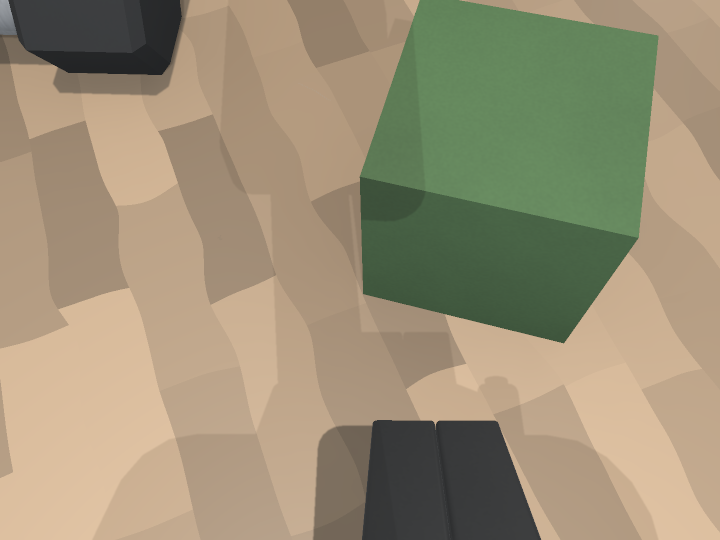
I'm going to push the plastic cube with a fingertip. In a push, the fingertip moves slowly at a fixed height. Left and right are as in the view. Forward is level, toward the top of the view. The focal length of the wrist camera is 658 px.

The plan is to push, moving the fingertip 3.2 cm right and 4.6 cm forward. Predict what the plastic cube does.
It slides, and turns counterclockwise by about 25° (seen from above).
